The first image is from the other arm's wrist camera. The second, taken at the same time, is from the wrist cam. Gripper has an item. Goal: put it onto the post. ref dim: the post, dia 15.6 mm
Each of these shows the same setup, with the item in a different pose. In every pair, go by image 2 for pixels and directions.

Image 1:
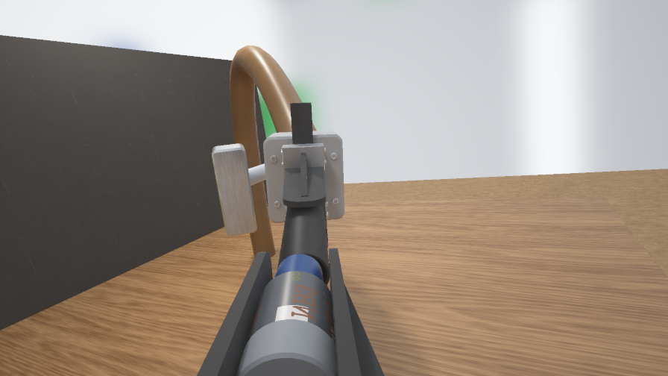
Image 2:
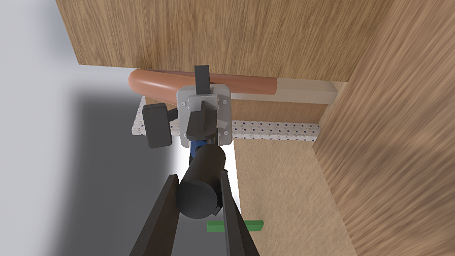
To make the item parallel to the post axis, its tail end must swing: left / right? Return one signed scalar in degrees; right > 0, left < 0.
8
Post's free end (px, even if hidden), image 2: [200, 157]
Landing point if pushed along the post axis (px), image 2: [211, 156]
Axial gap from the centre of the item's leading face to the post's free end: 0.001 m

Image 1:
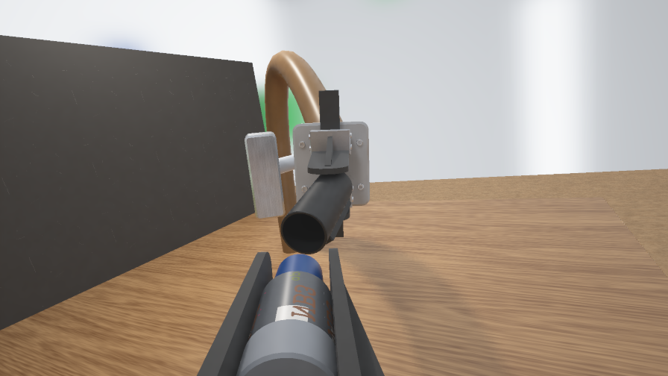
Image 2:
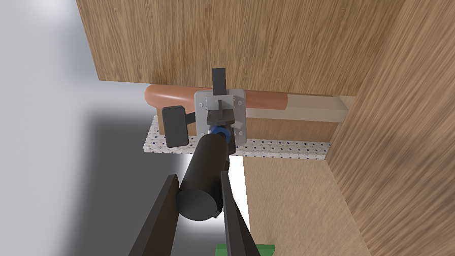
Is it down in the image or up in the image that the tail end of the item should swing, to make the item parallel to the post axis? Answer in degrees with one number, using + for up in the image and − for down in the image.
18
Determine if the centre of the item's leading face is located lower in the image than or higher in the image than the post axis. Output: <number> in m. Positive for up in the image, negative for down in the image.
-0.001
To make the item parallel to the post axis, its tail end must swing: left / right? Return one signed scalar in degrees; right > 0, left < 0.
8
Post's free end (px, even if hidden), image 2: [220, 140]
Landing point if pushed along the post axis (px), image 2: [213, 141]
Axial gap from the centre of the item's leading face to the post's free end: 0.014 m
